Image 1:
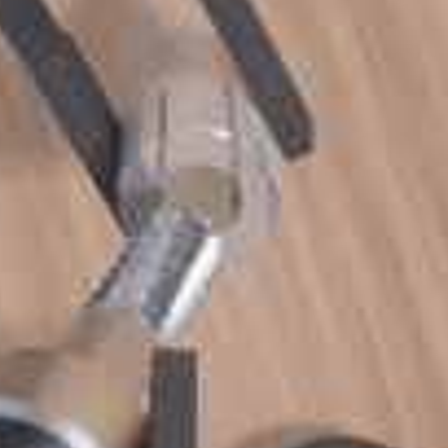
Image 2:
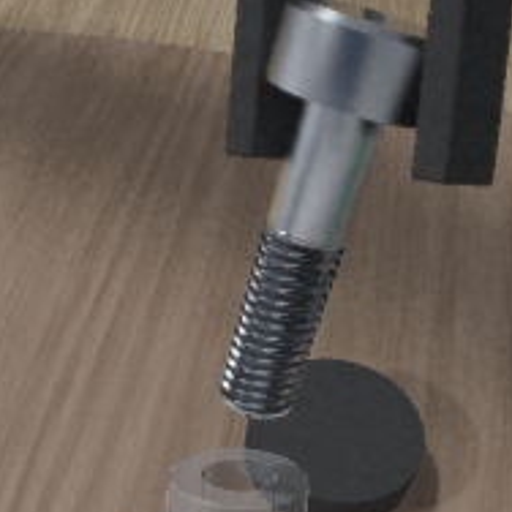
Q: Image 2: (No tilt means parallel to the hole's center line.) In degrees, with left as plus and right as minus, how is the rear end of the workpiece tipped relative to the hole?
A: -12°

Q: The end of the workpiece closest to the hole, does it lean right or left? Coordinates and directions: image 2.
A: It leans left.

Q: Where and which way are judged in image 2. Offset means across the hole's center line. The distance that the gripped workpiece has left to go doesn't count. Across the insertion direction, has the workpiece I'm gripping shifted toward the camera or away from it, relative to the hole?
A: It has shifted toward the camera.

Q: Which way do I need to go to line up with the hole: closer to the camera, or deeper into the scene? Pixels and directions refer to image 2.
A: Deeper into the scene.

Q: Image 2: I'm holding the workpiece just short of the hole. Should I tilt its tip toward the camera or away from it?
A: Toward the camera.

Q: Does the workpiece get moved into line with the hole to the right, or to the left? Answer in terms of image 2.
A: left
